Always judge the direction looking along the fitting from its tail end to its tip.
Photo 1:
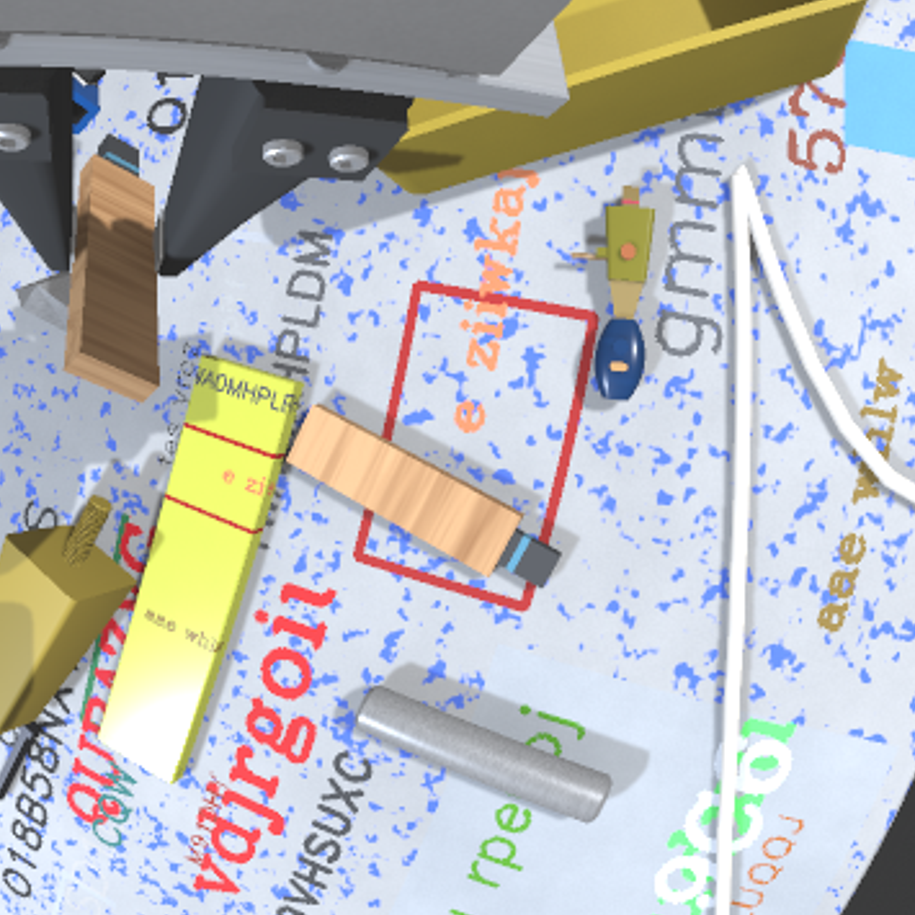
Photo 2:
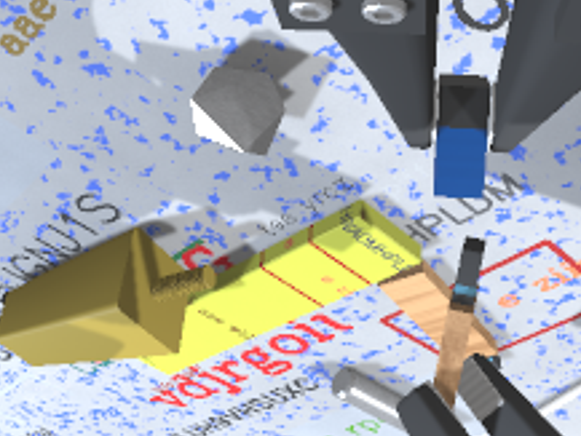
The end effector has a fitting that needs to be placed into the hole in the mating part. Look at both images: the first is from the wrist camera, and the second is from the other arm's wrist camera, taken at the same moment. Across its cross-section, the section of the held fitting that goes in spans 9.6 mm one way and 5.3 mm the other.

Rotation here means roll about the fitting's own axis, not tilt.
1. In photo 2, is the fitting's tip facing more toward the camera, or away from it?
toward

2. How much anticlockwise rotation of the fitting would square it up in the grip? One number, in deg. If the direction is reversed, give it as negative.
29

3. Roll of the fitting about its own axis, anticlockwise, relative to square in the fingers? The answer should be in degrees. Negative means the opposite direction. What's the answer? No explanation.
-29
